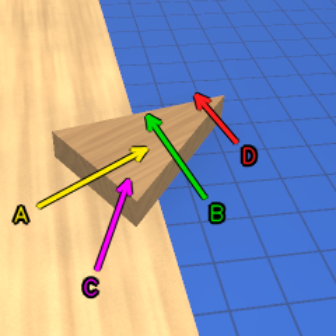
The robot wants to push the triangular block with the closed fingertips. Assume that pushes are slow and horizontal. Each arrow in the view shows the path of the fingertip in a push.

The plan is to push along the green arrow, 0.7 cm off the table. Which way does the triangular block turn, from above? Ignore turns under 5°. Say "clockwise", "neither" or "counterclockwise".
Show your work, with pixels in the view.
The push goes from (204, 197) to (148, 116).
In the view, it goes mostly up.
The center of mass is at (140, 151).
The push's line passes right of the center of mass.
Pushing up, right of the center of mass, turns it counterclockwise.
Answer: counterclockwise
